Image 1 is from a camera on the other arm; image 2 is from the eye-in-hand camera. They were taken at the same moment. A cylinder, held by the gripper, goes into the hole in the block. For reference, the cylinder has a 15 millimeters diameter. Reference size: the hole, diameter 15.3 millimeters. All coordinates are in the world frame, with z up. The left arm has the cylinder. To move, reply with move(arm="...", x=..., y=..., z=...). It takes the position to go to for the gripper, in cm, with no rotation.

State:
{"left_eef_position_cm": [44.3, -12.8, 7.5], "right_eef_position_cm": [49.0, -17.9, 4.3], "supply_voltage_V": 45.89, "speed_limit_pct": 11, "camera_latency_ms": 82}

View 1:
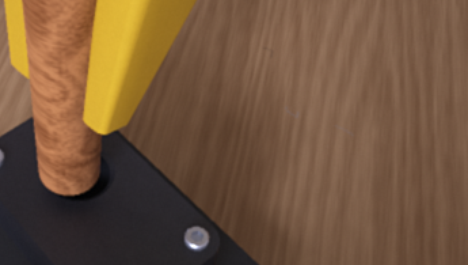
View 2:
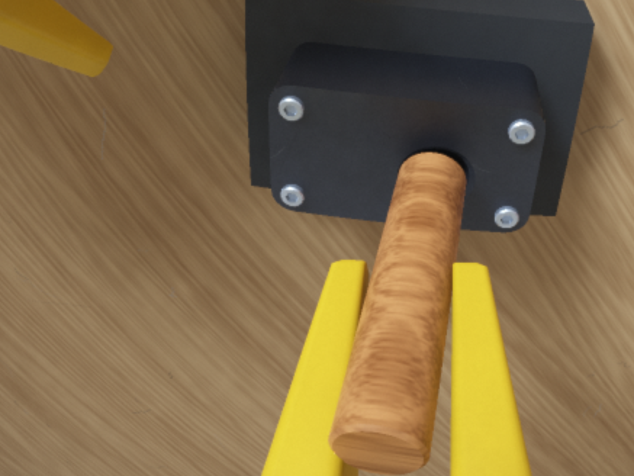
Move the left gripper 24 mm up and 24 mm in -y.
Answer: move(arm="left", x=44.3, y=-15.2, z=9.9)
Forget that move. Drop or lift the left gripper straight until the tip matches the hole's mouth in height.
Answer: move(arm="left", x=44.3, y=-12.8, z=7.0)
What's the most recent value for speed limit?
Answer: 11%
